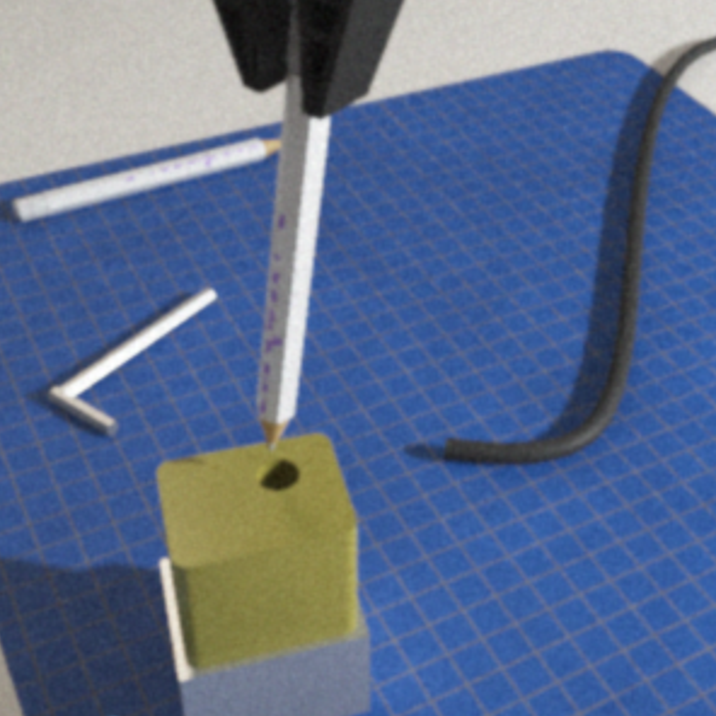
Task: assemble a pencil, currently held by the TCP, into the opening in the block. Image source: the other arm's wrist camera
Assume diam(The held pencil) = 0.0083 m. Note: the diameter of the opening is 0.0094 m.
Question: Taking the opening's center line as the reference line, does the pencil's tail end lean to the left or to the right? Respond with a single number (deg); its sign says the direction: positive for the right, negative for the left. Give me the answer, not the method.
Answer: 6
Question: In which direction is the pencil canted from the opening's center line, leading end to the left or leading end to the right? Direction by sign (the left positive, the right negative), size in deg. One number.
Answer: 6
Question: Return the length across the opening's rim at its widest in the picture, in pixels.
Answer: 43 px
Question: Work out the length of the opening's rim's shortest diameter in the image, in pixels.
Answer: 31 px
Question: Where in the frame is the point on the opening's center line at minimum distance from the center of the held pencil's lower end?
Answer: (277, 453)
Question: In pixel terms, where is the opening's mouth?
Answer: (278, 474)
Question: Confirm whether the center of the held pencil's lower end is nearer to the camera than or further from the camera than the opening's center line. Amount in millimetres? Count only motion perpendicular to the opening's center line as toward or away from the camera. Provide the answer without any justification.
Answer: Further, 1.2 mm
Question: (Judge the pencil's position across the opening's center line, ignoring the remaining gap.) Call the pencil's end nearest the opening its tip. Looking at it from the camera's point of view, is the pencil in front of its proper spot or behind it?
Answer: behind
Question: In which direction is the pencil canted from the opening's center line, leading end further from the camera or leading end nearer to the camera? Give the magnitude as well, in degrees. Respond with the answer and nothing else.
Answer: Further, 5 degrees
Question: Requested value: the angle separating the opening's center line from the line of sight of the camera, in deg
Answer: 44 degrees
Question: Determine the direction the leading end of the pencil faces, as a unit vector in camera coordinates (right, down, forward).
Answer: [-0.19, 0.75, 0.64]
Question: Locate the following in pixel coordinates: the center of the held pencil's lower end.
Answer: (270, 450)
